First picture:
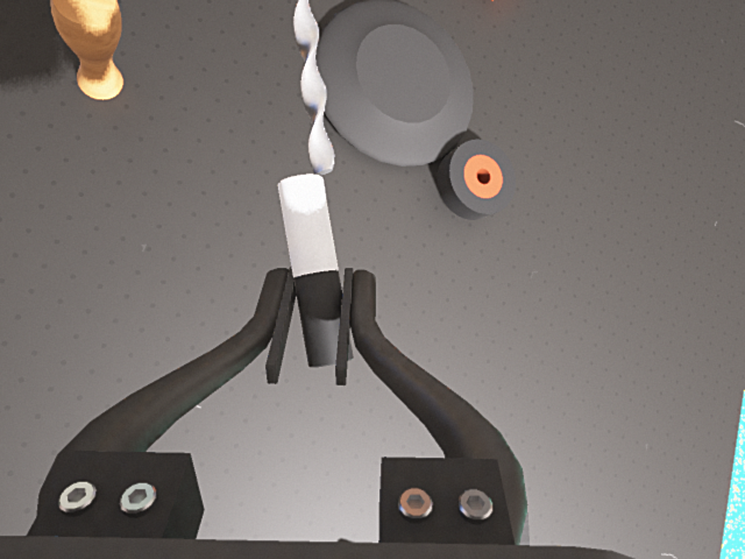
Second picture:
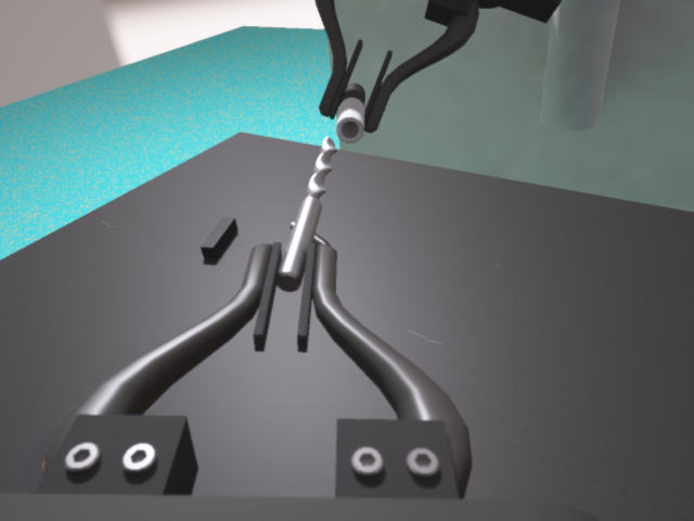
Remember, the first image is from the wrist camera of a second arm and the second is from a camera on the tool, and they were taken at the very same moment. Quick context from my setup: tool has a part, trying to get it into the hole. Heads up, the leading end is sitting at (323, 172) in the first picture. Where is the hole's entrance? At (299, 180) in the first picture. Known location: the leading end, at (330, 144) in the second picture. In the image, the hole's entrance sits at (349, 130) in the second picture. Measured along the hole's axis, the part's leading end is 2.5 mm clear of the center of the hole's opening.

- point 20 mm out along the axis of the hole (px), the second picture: (347, 152)
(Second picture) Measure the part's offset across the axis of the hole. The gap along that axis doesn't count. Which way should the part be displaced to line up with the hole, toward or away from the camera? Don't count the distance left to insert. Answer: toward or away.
toward
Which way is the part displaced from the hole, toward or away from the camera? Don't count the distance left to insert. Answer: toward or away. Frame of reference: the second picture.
away
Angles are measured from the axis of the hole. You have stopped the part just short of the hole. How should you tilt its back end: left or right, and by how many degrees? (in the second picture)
Right, 3°
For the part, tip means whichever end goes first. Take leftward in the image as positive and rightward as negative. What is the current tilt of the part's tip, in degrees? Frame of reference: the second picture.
-3°
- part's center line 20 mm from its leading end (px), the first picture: (313, 93)
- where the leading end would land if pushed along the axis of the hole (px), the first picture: (325, 182)
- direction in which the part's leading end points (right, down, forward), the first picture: [0.13, 0.99, -0.09]
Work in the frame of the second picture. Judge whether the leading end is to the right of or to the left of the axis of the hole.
left
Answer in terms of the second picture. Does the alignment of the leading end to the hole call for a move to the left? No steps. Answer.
no
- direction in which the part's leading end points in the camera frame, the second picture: [0.09, -0.57, 0.82]
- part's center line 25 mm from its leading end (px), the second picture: (321, 173)
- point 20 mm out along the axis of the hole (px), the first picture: (285, 97)
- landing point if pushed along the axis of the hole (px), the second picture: (331, 141)
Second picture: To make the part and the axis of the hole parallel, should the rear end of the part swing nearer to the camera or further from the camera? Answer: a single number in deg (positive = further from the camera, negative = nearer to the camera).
-1
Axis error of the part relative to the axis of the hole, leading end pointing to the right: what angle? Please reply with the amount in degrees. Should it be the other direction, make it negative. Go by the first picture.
-3
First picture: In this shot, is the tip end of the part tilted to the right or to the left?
It's tilted to the left.
